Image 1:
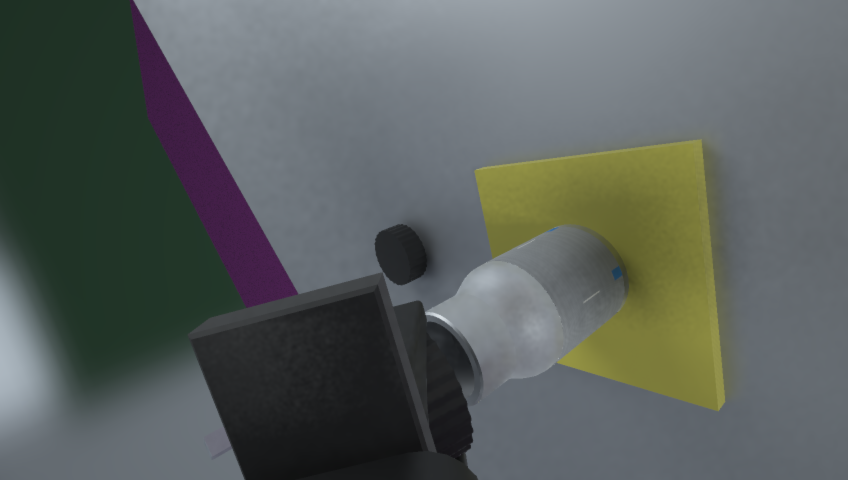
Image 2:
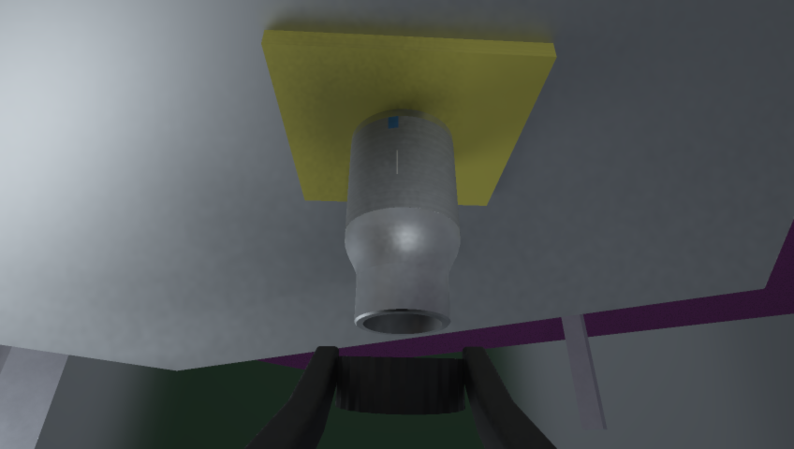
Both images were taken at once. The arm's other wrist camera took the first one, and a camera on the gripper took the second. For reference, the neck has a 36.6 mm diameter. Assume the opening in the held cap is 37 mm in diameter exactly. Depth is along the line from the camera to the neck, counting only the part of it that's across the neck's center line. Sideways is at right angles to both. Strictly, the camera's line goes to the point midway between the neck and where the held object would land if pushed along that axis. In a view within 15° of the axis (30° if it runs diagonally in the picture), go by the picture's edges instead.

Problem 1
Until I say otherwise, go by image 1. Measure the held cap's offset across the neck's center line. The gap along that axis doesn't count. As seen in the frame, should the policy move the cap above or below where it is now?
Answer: Above
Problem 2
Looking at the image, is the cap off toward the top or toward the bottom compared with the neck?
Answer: It's off toward the bottom of the image.
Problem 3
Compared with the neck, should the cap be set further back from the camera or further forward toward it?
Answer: Further back
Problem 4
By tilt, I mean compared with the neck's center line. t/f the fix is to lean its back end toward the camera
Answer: true
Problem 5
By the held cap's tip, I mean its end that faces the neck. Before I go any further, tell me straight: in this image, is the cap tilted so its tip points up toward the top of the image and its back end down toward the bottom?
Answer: No
